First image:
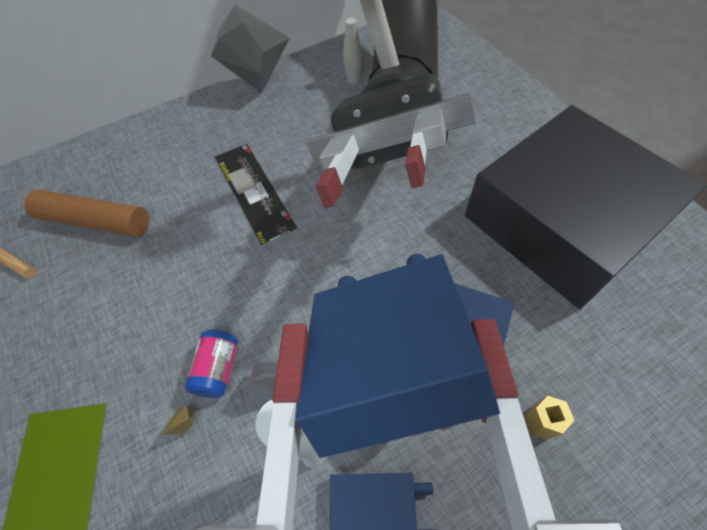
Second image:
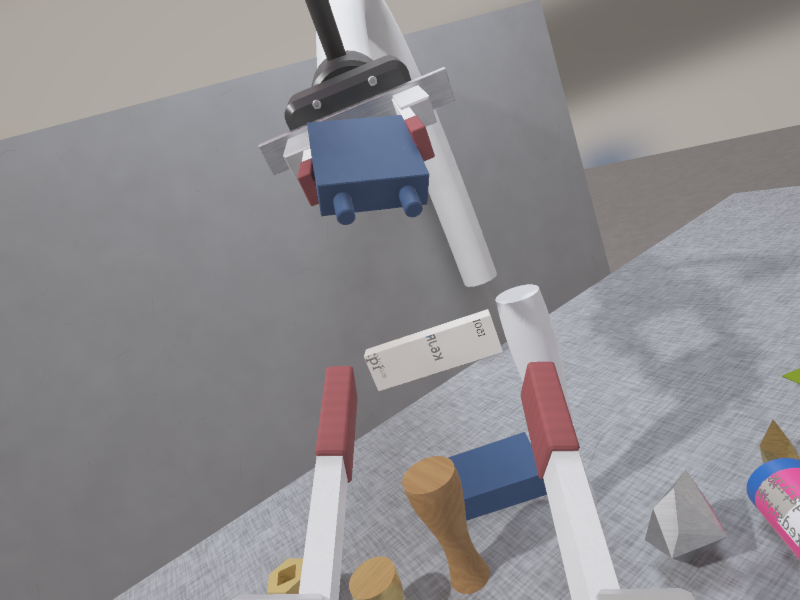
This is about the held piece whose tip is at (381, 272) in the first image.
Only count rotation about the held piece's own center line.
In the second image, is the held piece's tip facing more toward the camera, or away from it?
Toward

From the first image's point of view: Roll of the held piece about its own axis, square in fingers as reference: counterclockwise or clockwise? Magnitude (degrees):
18° counterclockwise

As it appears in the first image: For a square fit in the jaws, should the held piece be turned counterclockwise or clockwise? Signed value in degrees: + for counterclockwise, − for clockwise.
-18

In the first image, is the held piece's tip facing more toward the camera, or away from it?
Away
